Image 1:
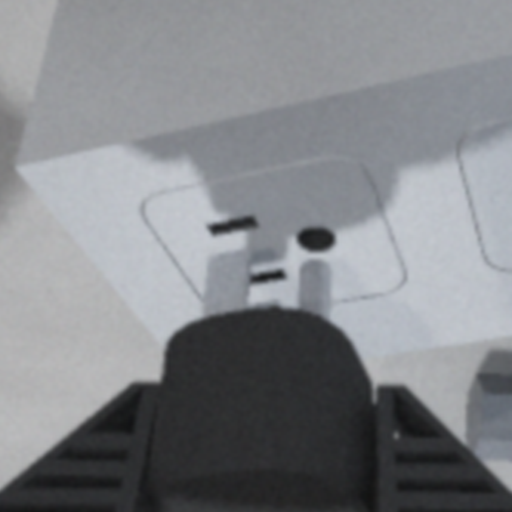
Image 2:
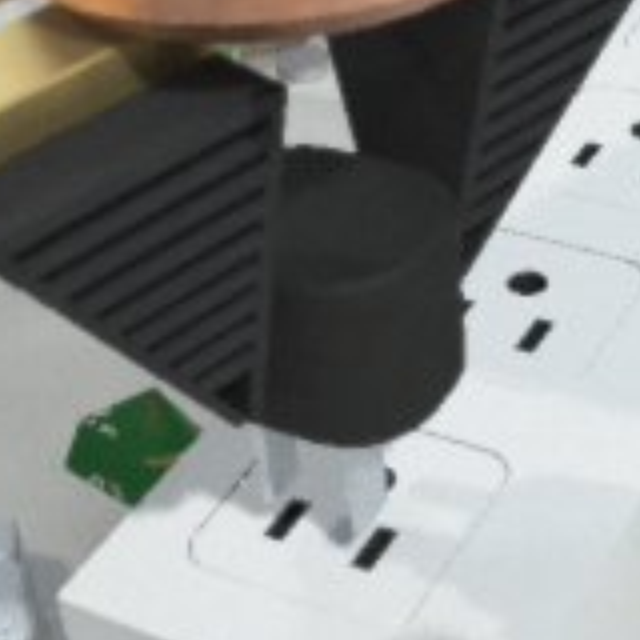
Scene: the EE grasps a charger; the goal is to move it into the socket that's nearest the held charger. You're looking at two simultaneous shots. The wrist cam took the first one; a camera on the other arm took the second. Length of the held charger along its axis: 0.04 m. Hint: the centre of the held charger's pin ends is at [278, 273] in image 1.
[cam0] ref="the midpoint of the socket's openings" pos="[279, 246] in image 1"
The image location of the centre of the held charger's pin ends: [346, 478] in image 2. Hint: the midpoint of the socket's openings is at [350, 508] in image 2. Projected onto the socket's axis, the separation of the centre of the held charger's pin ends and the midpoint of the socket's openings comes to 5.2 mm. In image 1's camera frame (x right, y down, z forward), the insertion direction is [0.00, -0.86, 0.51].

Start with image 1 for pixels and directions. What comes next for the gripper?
It's lined up and straight, so push it straight in.
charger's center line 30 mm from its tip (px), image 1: [268, 449]
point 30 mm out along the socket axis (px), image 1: [270, 416]
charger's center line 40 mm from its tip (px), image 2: [314, 212]
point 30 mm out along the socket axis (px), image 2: [327, 320]
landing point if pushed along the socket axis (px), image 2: [350, 507]
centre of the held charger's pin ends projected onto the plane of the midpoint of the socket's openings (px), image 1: [279, 246]
